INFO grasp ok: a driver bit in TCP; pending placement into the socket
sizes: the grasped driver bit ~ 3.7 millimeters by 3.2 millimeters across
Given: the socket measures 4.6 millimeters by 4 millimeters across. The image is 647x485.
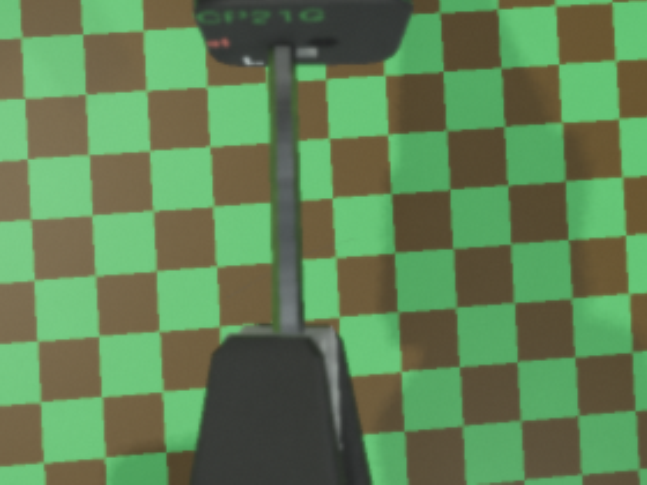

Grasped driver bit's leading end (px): (282, 46)
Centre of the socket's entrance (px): (322, 42)
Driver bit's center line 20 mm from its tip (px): (286, 214)
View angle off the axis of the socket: 73°
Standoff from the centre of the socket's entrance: 0.6 mm
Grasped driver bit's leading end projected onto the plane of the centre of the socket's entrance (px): (281, 42)
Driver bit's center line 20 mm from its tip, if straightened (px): (284, 214)
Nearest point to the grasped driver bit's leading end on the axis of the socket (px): (322, 46)
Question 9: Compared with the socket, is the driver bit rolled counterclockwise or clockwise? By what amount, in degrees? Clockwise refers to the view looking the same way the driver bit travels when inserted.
Unclear from this view: probably between 31° clockwise and 7° counterclockwise. A closer look or another angle would help.
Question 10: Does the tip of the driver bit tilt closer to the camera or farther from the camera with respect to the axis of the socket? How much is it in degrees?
5° closer
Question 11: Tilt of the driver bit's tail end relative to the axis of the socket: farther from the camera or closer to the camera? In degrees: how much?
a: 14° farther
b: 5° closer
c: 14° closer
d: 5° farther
d
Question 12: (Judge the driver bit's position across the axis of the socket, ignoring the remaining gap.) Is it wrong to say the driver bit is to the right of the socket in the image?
Yes
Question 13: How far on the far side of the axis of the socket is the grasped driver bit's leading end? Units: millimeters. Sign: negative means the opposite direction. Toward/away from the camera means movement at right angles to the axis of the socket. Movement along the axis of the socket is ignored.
-0.3
